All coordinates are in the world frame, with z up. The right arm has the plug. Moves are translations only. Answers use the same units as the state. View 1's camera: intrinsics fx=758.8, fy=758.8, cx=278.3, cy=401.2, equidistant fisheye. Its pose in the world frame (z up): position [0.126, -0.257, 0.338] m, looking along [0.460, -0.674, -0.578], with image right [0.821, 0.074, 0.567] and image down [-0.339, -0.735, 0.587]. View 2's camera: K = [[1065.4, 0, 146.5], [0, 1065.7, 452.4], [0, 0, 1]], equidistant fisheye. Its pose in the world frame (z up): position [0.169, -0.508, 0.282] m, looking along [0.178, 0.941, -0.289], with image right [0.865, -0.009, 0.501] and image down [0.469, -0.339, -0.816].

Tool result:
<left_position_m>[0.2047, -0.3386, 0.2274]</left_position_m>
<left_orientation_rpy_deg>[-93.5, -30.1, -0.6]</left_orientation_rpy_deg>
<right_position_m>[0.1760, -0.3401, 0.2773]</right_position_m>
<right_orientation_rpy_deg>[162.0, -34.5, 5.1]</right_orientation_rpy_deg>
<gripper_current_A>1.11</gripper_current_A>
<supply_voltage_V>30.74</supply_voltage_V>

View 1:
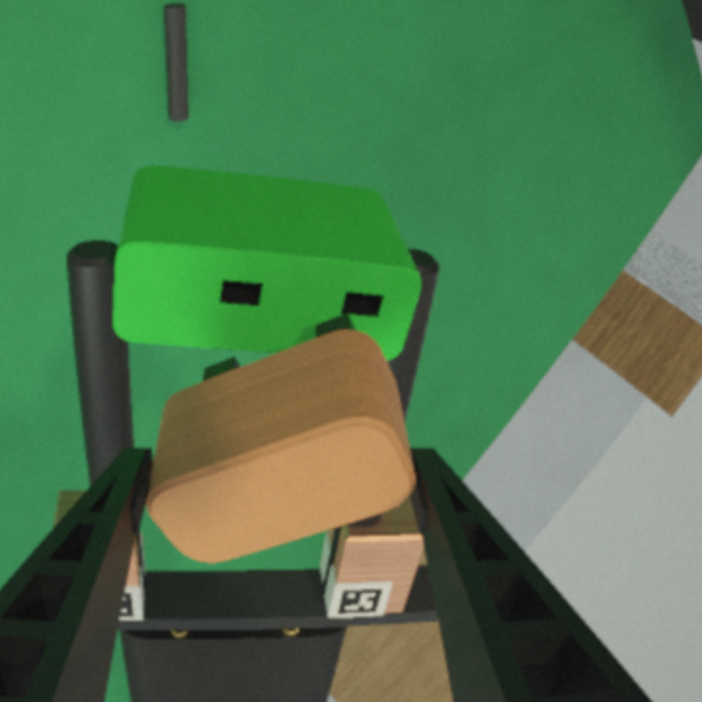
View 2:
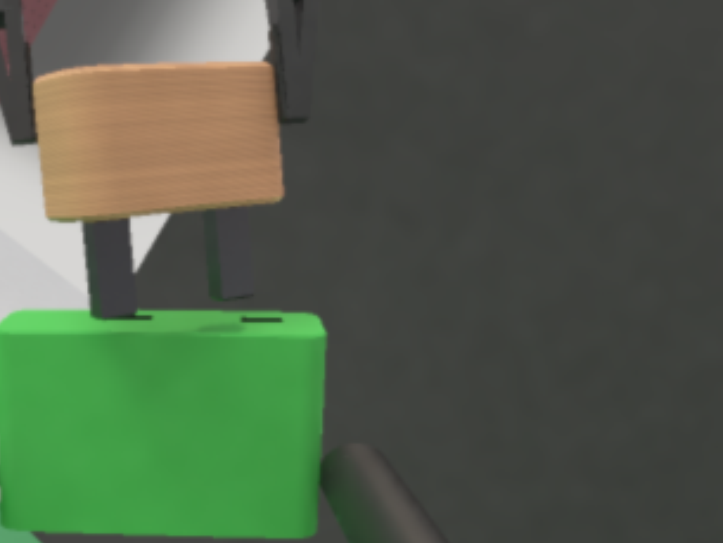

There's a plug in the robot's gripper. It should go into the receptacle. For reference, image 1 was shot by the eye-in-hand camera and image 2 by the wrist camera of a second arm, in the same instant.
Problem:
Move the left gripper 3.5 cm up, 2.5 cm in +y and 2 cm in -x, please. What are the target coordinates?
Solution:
[0.1847, -0.3136, 0.2624]
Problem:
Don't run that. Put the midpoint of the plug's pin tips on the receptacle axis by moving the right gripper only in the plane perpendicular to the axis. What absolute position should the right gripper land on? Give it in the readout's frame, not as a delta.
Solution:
[0.1796, -0.3317, 0.2789]
